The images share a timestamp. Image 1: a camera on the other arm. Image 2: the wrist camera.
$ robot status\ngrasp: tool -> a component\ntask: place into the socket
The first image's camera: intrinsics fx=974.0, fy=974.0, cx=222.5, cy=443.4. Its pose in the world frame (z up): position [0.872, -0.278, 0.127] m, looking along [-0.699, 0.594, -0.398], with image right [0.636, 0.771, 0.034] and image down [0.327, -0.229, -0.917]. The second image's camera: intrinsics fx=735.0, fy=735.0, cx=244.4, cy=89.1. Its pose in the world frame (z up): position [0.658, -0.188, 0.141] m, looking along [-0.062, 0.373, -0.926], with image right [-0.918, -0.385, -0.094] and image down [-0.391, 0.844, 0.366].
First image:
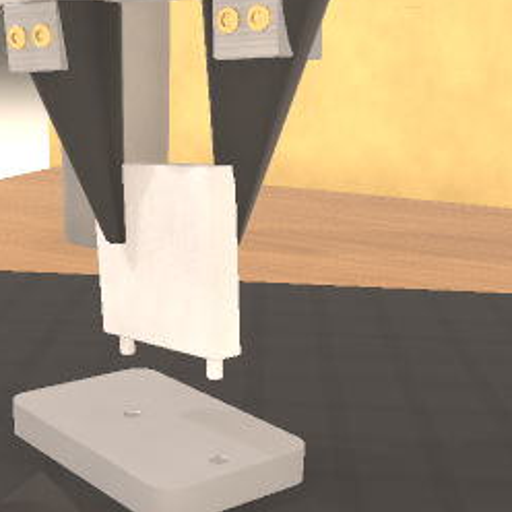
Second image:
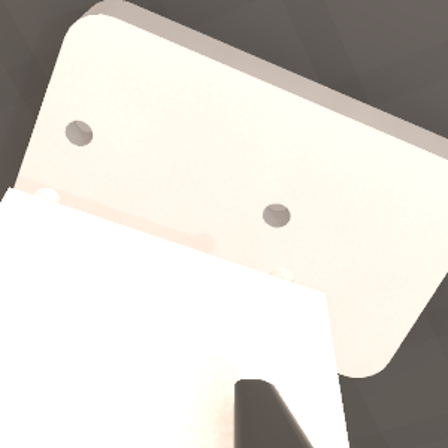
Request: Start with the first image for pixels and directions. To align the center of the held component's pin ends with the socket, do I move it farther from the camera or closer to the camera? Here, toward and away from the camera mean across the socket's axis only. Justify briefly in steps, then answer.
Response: The first image: leading end at (169, 365), socket at (173, 435)
The second image: leading end at (167, 237), socket at (178, 175)
Let g be the gap along the axis, d the offset away from the first image's camera, and s the offset to the right in the first image
s ≈ -1.5 mm
In the first image it looks 20.8 mm out along the axis: 0.92 g + 0.39 d = 20.8
In the second image it looks 1.9 mm across the axis (right is positive): 0.77 d - 0.64 s = 1.9
Solving: g = 22.1 mm, d = 1.2 mm
Answer: Closer
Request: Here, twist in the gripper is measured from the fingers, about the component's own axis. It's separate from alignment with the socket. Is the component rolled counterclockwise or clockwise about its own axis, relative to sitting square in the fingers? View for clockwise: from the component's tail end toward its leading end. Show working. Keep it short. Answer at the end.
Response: Across its leading end, its midline runs from (163, 366) to (175, 364)
Square in the fingers, that would run from (165, 367) to (172, 363)
So it's rolled about 23° clockwise
Answer: Clockwise
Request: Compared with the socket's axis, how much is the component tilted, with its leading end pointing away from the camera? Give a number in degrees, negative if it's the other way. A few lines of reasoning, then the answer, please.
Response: If it were straight, the component would be seen about 71° from end-on
It's seen about 76° from end-on
Its tail end leans 76 - 71 = 5° farther from the camera, so its leading end points closer to the camera
Answer: -5
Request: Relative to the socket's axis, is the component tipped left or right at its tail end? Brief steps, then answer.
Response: Leading end at (169, 365)
50 mm back along its center line: (159, 191)
If it were straight, that would be at (171, 193)
The difference has a component of 11.6 px left
At about 3.62 px/mm, that's 11.6 / 3.62 = 3.2 mm
Its tail end leans asin(3.2 / 50) = 4° that way, so its leading end points right
Answer: Left
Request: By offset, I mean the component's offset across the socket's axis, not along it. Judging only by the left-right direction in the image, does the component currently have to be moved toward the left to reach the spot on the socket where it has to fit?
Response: No
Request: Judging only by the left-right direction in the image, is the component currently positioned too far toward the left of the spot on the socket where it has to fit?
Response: Yes
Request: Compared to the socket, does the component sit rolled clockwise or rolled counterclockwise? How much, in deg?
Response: 0 degrees
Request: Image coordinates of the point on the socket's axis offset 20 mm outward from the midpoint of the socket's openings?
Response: (174, 373)
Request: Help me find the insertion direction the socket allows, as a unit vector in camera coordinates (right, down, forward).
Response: [-0.03, 0.92, 0.40]
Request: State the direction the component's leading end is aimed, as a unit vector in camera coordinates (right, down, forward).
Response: [0.03, 0.95, 0.32]
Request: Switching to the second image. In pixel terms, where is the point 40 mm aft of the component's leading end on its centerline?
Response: (137, 428)
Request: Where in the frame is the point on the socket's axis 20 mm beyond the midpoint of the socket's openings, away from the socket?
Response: (158, 229)
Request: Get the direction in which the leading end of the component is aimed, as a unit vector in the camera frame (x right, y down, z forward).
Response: [0.00, -0.40, 0.91]
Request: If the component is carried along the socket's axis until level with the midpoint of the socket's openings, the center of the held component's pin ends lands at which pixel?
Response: (188, 177)
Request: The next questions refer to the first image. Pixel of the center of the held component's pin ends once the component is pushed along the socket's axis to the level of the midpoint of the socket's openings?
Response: (168, 434)
